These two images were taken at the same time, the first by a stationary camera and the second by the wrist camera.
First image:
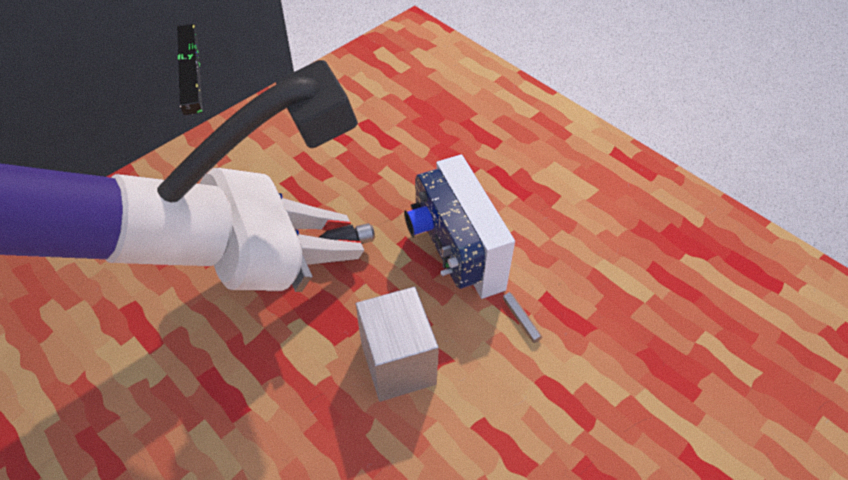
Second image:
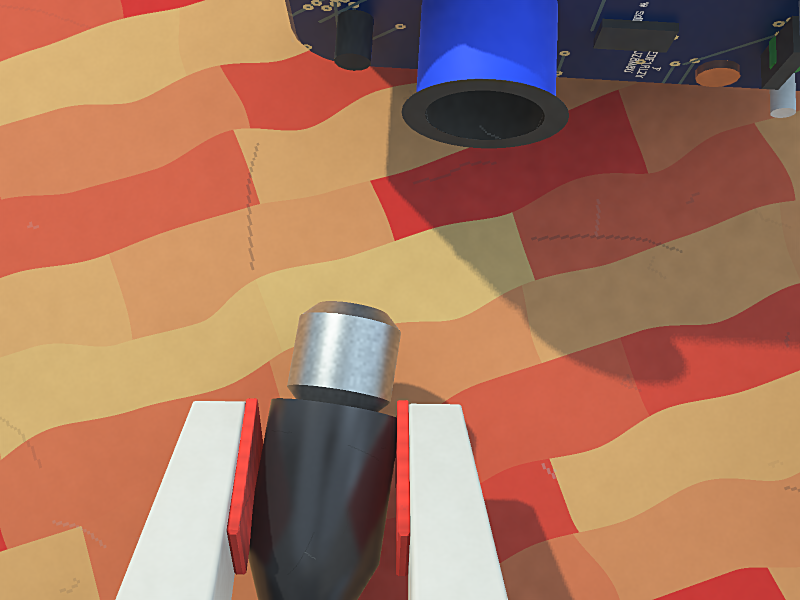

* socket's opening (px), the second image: [484, 116]
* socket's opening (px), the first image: [409, 223]
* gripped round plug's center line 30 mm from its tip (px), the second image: [316, 530]
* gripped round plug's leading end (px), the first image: [373, 231]

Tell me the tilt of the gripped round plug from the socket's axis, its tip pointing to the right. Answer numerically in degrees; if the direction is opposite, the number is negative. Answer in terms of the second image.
5
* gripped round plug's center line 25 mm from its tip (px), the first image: [340, 239]
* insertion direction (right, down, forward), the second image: [0.06, -0.97, 0.22]
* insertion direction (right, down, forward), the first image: [0.93, -0.30, 0.23]
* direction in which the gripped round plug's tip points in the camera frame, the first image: [0.96, -0.23, 0.18]
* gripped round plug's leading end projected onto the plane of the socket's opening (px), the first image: [401, 222]
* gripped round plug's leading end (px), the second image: [352, 310]

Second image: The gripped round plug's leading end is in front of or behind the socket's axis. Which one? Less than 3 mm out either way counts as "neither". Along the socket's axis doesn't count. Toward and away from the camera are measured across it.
behind

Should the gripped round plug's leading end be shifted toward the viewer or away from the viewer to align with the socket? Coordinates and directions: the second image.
toward
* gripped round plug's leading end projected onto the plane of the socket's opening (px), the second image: [364, 158]
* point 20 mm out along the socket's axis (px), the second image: [477, 270]

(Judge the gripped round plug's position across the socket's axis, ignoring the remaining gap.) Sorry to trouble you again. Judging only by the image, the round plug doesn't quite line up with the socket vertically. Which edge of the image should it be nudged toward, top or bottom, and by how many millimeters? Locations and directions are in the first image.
Bottom, 2.4 mm

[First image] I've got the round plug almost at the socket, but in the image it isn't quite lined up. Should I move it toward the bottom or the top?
bottom

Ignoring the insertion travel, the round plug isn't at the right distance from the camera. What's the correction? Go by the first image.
Bring it closer to the camera.

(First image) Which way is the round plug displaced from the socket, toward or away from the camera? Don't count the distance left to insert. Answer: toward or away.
away
